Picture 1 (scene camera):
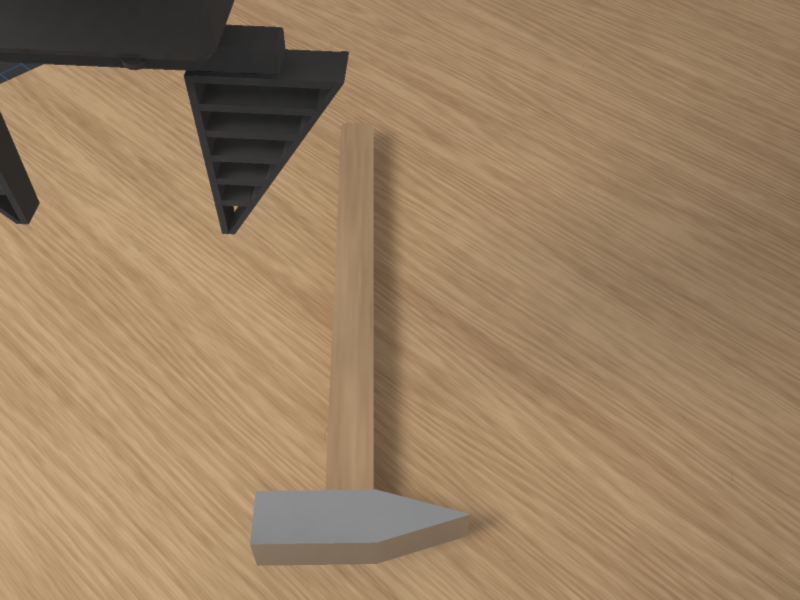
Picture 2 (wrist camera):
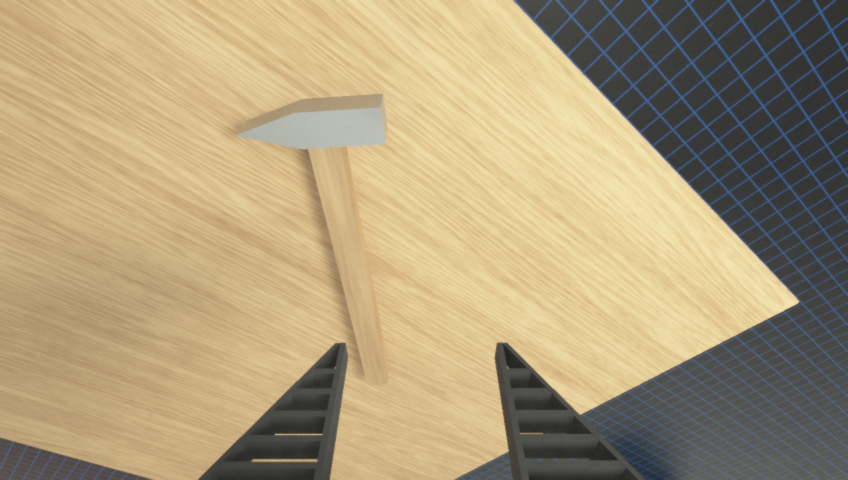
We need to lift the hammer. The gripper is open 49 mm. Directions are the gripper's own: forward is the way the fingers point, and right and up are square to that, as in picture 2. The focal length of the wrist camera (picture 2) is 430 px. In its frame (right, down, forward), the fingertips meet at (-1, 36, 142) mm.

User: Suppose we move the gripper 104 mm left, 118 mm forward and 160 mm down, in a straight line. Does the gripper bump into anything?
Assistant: No.
